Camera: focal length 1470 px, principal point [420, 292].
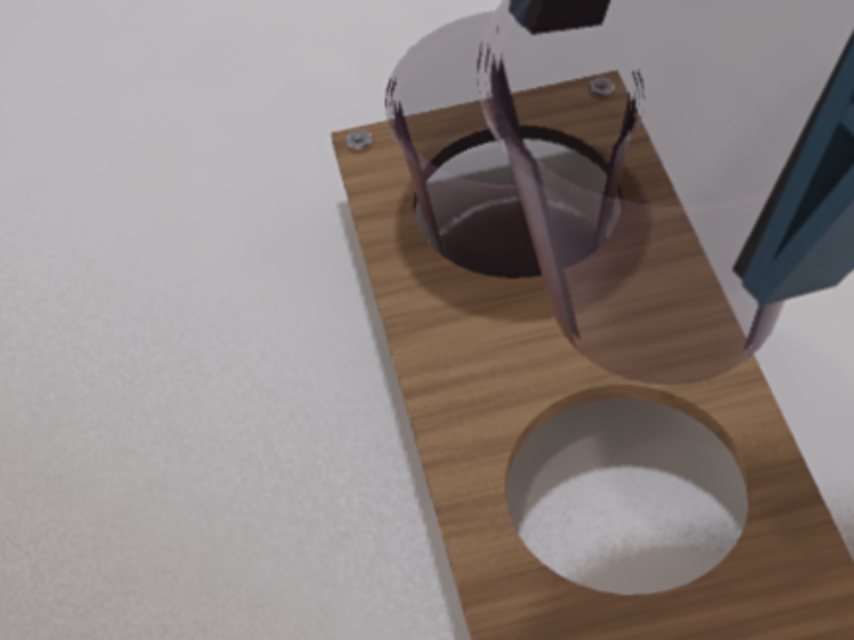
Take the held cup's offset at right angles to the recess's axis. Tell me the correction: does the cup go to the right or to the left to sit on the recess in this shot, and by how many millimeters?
To the left, 3.7 millimeters
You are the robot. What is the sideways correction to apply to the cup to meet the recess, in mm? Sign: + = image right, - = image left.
-3.7 mm
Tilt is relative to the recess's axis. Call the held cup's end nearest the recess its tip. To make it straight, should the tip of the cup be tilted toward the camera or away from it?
The tip should be tilted 4° toward the camera.
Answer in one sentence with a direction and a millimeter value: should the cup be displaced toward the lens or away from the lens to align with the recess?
It should be displaced 5.1 mm toward the lens.
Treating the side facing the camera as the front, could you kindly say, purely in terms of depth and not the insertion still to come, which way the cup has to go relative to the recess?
Toward the front
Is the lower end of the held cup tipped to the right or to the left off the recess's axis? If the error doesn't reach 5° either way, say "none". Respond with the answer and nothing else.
none
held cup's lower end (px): [665, 287]
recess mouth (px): [626, 484]
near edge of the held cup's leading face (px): [657, 384]
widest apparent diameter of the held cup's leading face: 233 px
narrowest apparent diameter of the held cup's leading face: 186 px
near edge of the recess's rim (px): [617, 593]
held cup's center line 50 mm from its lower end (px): [674, 58]
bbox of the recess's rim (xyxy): [505, 385, 750, 593]
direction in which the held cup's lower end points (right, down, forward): [0.11, 0.58, 0.81]
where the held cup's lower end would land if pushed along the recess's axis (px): [649, 462]
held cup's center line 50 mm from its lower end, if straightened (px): [687, 42]
